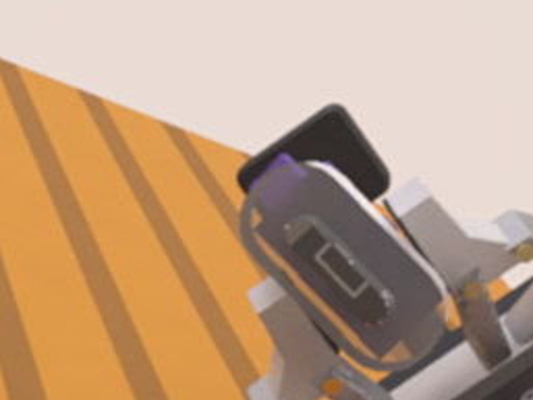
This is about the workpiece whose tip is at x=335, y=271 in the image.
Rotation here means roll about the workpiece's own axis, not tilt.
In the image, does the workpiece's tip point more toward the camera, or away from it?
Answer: toward

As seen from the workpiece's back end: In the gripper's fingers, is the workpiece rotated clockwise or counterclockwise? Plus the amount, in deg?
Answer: 10° clockwise

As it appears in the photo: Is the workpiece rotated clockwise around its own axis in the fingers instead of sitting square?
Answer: no
